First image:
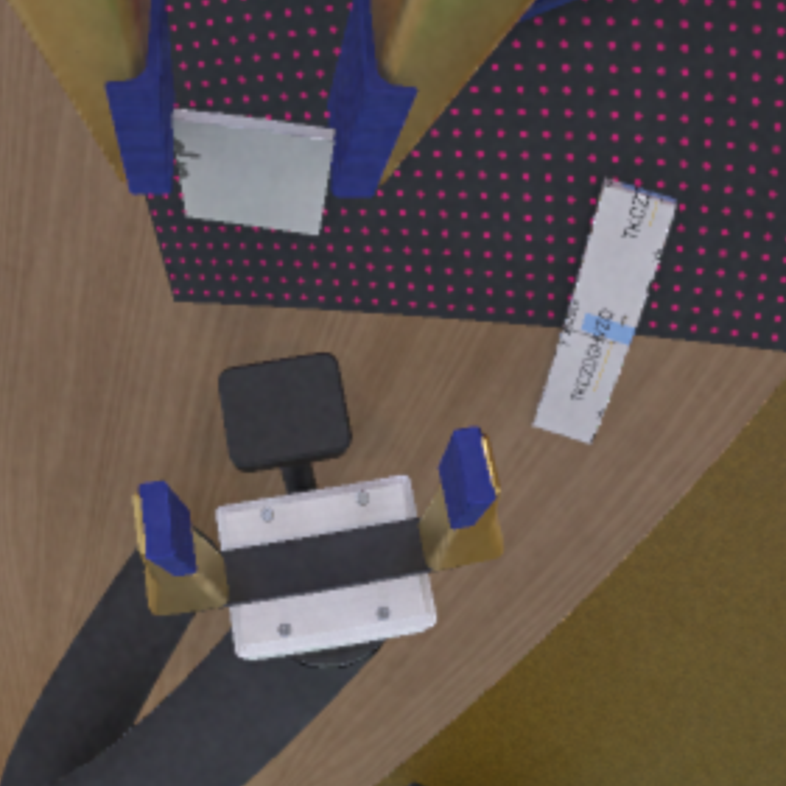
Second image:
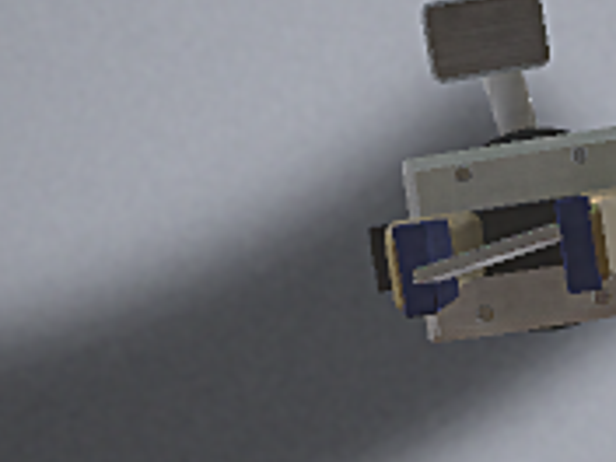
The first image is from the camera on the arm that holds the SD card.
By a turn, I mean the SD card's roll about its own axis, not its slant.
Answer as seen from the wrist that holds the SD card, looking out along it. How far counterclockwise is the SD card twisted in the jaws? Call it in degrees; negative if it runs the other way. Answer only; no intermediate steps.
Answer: -10
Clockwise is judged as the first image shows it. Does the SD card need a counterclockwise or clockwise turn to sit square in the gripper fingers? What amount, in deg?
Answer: 10° counterclockwise
